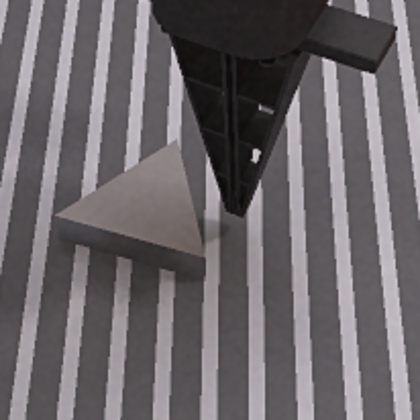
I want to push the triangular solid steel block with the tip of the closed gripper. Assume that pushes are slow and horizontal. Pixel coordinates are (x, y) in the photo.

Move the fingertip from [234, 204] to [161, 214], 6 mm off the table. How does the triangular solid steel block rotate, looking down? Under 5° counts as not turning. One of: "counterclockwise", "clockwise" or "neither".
neither
